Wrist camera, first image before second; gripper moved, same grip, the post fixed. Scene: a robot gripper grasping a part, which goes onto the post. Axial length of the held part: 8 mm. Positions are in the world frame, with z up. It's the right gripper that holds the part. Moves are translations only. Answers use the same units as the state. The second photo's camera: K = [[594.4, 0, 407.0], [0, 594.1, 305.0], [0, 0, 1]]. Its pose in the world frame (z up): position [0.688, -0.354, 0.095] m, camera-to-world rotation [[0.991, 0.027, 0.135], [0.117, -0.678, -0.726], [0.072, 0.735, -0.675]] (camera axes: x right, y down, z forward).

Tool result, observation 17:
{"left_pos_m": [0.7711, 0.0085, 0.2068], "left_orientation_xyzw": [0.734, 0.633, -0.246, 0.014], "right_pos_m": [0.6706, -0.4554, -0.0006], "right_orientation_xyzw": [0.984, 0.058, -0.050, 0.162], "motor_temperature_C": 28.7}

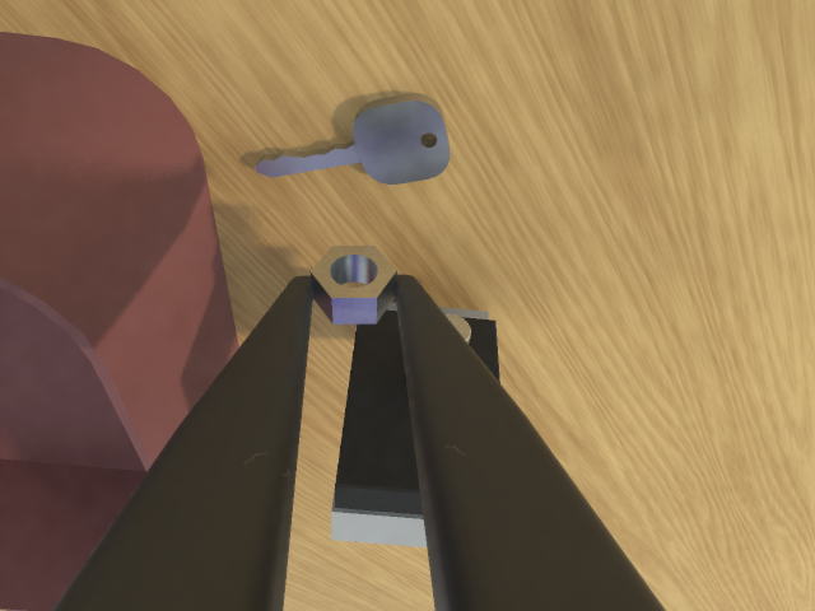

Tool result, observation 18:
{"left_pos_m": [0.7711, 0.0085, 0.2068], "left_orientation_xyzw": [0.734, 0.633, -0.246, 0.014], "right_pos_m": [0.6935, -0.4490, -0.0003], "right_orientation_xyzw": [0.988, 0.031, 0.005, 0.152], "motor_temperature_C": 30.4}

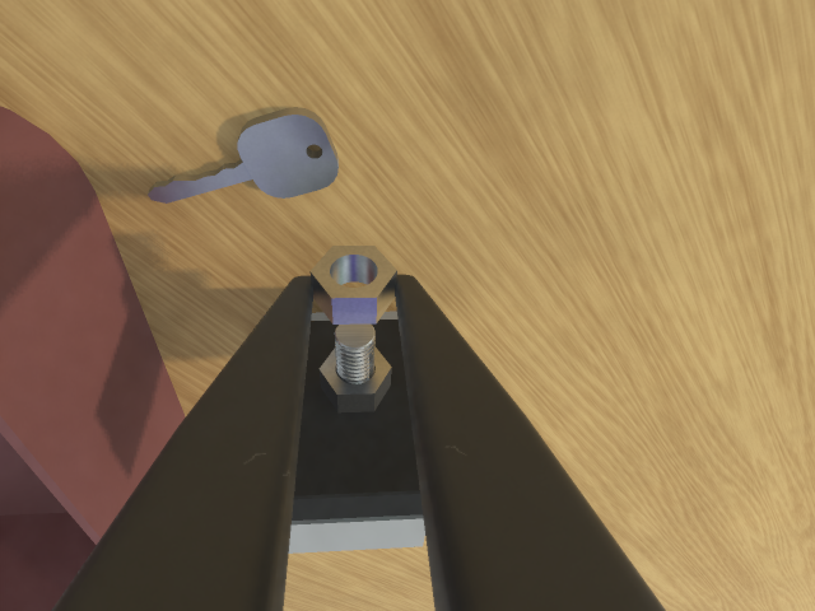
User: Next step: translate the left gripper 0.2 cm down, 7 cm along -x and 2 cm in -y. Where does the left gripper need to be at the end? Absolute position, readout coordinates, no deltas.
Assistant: [0.7011, -0.0115, 0.2048]

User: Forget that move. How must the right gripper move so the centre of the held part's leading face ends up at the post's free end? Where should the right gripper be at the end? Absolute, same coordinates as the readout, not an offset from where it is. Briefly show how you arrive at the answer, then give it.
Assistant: Now at [0.6935, -0.4490, -0.0003]
Move by [0.0008, -0.0120, 0.0000]
x: 0.6935 + 0.0008 = 0.6943
y: -0.4490 - 0.0120 = -0.4610
z: -0.0003 + 0.0000 = -0.0003
Final answer: [0.6943, -0.4610, -0.0003]
